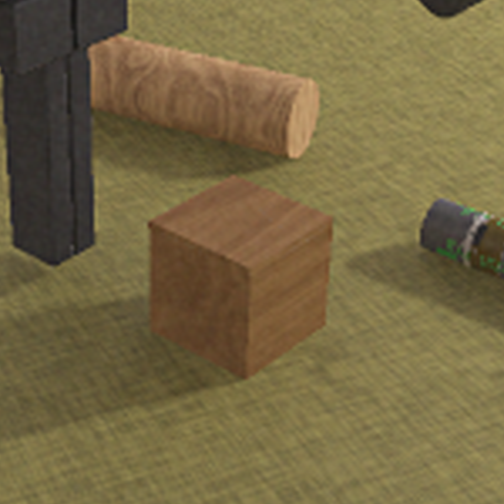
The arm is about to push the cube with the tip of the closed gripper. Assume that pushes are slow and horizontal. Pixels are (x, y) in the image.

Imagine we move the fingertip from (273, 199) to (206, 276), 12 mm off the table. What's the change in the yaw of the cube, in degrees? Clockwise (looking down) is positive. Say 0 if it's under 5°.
-29
